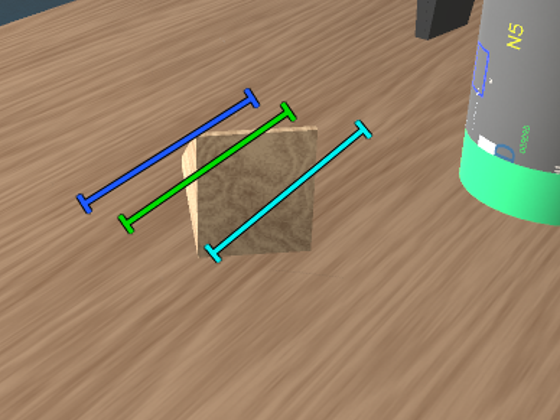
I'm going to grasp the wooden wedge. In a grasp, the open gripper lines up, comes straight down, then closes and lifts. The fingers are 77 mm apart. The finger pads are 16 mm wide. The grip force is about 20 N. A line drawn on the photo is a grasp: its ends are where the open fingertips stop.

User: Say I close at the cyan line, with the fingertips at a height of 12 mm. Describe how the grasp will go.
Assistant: It slips out as the fingers close.
